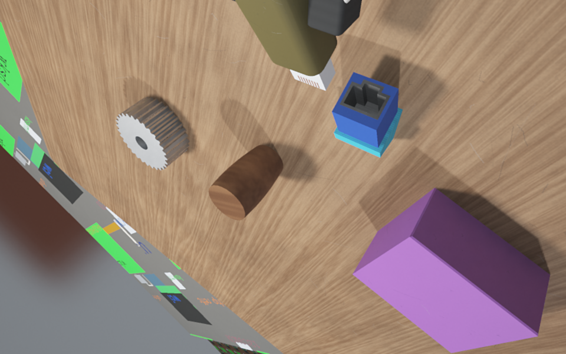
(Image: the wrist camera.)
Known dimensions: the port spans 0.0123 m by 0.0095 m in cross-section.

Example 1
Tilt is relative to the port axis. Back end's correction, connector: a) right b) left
a

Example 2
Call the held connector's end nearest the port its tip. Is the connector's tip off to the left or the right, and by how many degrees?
The right, 2°

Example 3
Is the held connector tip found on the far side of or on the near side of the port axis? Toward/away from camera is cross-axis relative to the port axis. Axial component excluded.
Far side

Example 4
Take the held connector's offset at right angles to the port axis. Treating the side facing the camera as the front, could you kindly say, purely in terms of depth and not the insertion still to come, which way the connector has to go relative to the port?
Toward the front

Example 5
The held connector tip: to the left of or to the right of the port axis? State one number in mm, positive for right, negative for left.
-13

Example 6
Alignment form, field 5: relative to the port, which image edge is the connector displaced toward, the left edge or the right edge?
Left edge

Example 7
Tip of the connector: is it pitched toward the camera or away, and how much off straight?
Toward, 2°

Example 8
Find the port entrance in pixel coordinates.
(364, 100)

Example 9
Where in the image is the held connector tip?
(315, 76)

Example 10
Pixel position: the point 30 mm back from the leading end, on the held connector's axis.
(288, 16)

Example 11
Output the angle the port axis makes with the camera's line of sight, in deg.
25°

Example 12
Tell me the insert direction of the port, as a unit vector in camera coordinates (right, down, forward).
[0.26, 0.24, 0.94]

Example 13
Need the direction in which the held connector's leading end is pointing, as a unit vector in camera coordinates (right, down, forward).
[0.30, 0.26, 0.92]

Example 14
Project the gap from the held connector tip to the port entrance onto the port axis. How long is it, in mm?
13 mm

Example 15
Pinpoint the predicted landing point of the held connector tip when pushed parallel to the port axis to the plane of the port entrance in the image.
(321, 93)

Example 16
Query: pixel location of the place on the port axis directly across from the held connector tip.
(362, 83)

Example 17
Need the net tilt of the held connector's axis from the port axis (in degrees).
3°
